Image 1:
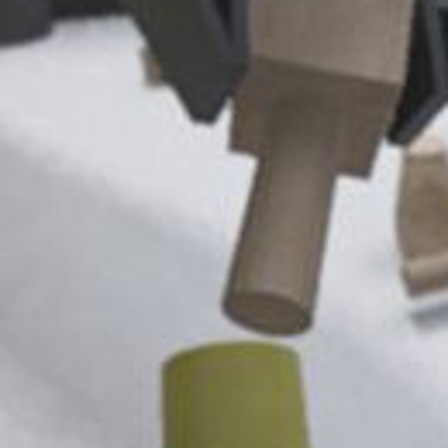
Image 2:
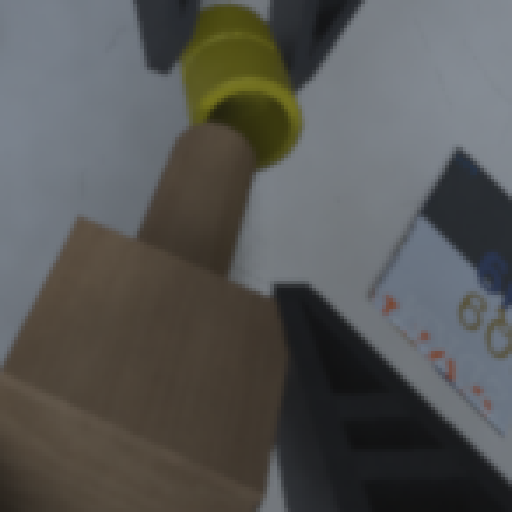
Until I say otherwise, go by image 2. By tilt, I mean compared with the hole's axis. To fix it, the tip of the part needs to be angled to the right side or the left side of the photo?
It needs to be angled to the left side.
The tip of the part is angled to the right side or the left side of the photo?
It is angled to the right side.
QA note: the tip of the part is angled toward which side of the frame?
Right
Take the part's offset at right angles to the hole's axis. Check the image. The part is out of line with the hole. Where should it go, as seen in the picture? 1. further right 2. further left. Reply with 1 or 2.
1
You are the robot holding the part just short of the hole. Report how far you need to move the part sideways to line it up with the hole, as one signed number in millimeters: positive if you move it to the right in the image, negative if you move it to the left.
+5.0 mm
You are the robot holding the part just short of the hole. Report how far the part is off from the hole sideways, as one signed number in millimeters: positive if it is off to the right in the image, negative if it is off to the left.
-5.0 mm
